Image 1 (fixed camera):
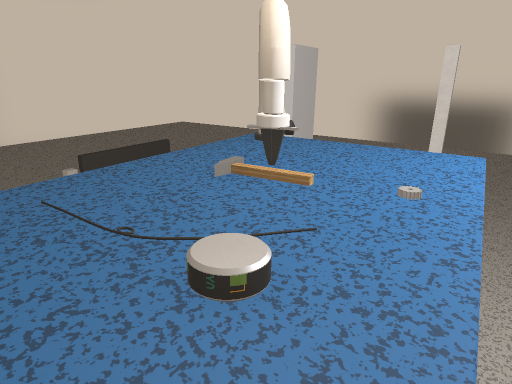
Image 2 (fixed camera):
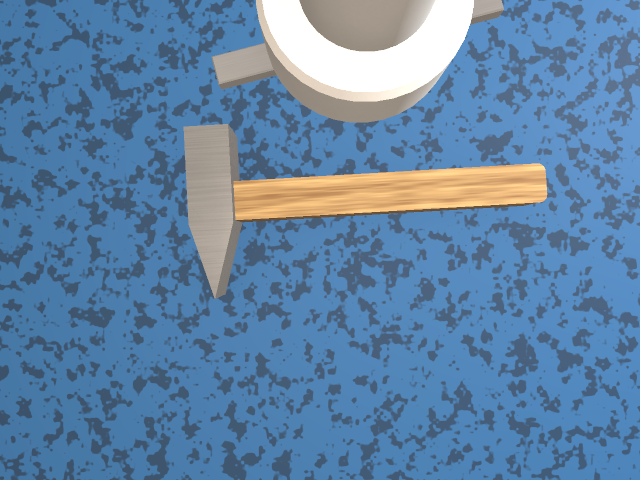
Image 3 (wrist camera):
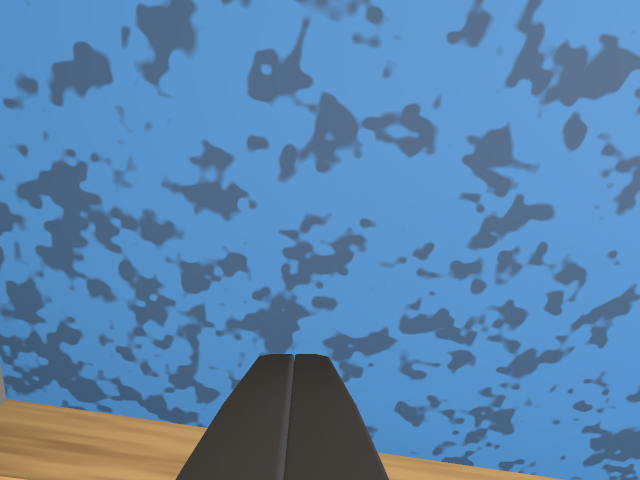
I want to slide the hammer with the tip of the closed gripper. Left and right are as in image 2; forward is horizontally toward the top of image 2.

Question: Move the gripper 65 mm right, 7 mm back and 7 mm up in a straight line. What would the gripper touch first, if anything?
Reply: Nothing
